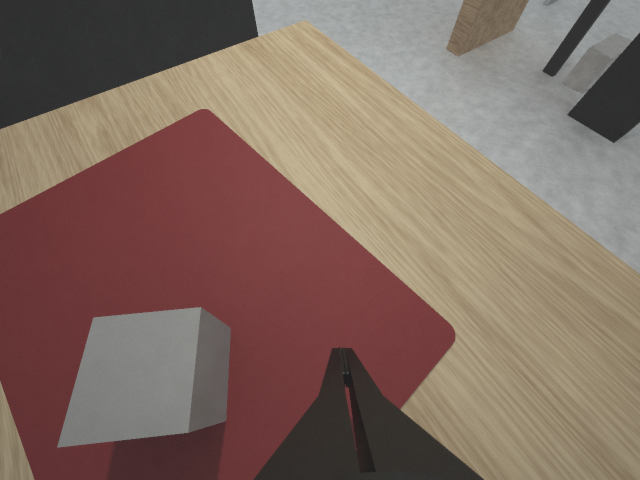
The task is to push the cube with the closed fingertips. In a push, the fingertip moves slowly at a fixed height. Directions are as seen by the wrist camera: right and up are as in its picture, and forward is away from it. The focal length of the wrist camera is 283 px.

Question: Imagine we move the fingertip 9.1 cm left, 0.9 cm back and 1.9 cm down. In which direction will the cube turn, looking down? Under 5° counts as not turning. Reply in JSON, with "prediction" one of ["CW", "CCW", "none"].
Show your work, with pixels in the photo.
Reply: The push goes from [341, 353] to [153, 400].
In the photo, it goes mostly left.
The center of mass is at [164, 373]. Projected to the push's height, it's at [153, 372].
The push's line passes below the center of mass.
Pushing left, below the center of mass, turns it clockwise.
Answer: {"prediction": "CW"}
